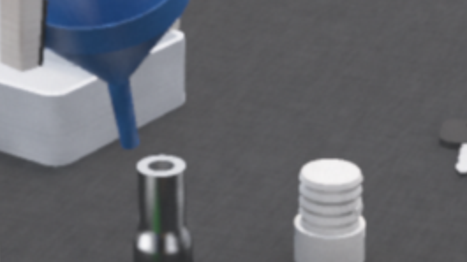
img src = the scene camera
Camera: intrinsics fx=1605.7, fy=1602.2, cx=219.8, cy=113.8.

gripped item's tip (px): (130, 143)
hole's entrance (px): (161, 165)
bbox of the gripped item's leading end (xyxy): [120, 137, 139, 149]
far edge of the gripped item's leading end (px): (129, 137)
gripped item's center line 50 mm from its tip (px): (108, 31)
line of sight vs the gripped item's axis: 48 degrees
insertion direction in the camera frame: [0.01, 0.92, 0.39]
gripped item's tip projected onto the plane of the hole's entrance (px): (130, 166)
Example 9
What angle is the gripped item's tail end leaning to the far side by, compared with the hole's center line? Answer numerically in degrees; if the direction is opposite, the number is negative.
-19
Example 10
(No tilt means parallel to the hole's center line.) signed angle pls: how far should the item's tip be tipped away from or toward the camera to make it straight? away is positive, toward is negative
-19°
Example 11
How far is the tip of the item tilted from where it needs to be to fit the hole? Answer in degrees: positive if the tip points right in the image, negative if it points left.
+7°
